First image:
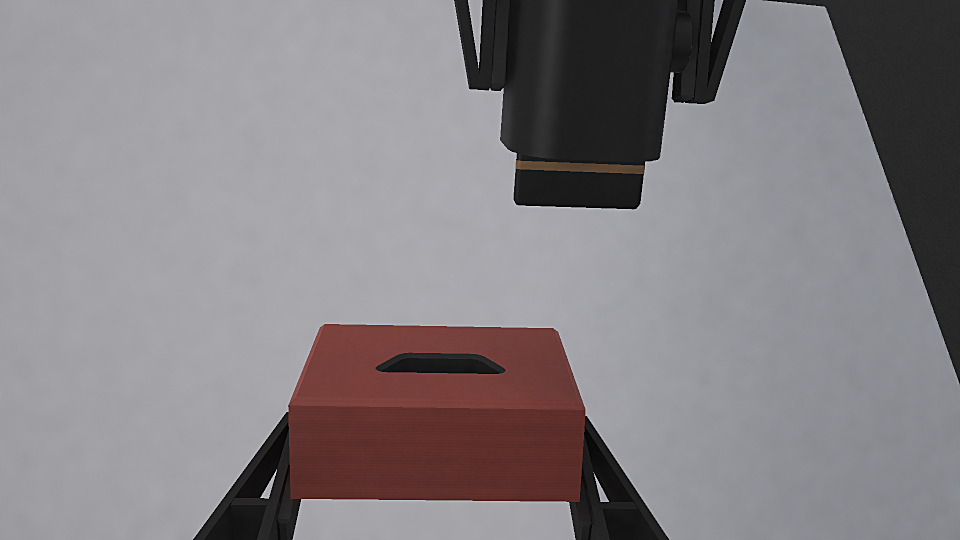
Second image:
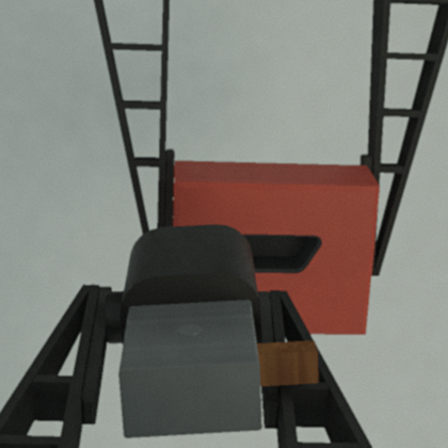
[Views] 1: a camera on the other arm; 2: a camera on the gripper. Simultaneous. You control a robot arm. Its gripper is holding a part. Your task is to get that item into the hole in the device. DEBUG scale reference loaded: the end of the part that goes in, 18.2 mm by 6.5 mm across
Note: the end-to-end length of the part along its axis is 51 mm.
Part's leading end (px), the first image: (572,202)
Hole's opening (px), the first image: (440,362)
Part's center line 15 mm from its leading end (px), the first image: (582,96)
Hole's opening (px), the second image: (273,253)
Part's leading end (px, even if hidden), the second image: (192,261)
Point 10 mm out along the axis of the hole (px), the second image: (278,272)
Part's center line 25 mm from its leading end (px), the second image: (191,318)
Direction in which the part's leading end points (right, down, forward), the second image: [-0.04, -0.26, 0.96]
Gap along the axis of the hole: 28.7 mm
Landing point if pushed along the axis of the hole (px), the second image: (188,207)
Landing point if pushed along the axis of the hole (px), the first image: (561,388)
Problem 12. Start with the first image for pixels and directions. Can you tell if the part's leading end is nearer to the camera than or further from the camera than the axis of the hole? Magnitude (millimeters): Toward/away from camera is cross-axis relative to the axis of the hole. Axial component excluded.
Nearer, 8.7 mm
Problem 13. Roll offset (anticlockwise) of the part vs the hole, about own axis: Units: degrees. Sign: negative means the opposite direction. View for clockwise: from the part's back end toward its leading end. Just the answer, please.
+5
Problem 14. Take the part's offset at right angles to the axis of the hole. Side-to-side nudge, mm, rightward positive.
-19.0 mm
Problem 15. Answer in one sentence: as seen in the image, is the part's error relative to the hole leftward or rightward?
Its error is rightward.
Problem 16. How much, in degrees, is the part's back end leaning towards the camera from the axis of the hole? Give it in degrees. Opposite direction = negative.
+2
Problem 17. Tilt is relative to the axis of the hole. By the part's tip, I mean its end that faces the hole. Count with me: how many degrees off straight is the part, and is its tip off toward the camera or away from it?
2 degrees, away from the camera.
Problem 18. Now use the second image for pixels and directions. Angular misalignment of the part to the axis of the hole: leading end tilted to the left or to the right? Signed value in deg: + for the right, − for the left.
+1
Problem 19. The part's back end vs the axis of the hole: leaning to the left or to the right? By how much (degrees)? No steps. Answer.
Left, 1 degree
